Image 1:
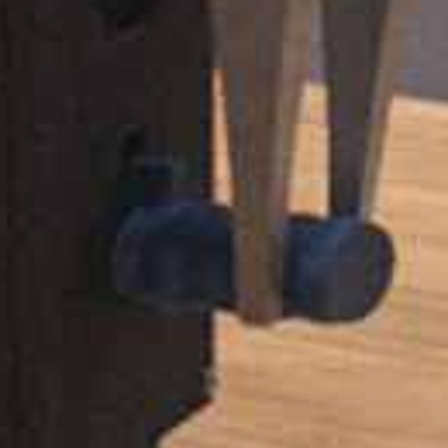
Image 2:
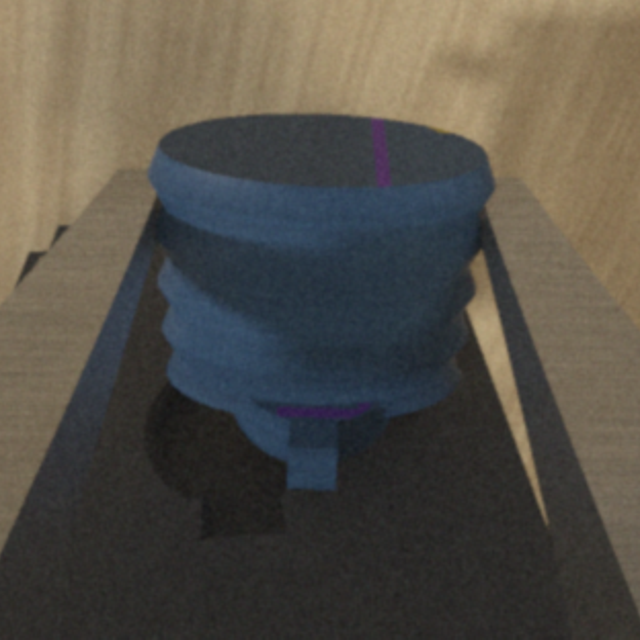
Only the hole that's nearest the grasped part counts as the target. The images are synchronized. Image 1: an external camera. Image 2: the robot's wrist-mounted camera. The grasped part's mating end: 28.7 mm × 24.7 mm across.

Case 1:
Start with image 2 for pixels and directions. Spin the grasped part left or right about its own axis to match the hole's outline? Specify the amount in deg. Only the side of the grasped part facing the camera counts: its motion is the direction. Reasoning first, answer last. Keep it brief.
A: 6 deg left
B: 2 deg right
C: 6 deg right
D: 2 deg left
Across its tip, its midline runs from (238, 397) to (388, 401)
Matched to the hole, that would run from (237, 403) to (387, 395)
So it's rolled about 6° left
=> C

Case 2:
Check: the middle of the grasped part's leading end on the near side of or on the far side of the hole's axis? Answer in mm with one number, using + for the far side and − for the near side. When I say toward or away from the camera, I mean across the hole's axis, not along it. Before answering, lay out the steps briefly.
Image 2: tip at (313, 399), hole at (245, 419)
Image 1: tip at (125, 247), hole at (134, 229)
Let g be the gap along the axis, d the offset away from image 2's camera, and s the offset to the right in image 2
s ≈ 10.5 mm
In image 2 it looks 2.0 mm out along the axis: 0.64 g + 0.76 d - 0.05 s = 2.0
In image 1 it looks -1.3 mm out along the axis: 0.93 g + 0.08 d - 0.36 s = -1.3
Solving: g = 2.6 mm, d = 1.2 mm
=> 1.2

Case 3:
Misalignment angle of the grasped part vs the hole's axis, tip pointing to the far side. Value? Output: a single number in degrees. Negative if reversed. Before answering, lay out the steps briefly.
Tip at (313, 399)
30 mm back along its center line: (320, 246)
If it were straight, that would be at (316, 245)
The difference has a component of 0.9 px to the near side
At about 4.57 px/mm, that's 0.9 / 4.57 = 0.2 mm
Its rear end leans asin(0.2 / 30) = 0° that way
=> 0
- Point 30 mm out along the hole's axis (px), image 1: (287, 246)
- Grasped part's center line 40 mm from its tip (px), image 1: (332, 269)
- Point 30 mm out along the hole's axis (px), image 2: (238, 267)
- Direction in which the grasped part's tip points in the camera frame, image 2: [-0.06, 0.86, 0.51]
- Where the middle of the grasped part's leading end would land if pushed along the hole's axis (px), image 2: (313, 410)
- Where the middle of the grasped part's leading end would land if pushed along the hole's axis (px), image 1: (112, 245)

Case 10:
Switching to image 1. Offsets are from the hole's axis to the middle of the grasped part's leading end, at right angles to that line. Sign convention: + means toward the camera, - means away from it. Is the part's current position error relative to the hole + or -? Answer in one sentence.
The error is +.

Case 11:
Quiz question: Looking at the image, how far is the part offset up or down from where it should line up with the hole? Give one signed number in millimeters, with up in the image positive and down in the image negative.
-3.4 mm

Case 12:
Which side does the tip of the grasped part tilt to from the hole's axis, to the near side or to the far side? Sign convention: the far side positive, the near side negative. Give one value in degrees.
1

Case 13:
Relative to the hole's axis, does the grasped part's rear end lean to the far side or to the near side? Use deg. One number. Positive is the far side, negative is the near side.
-1
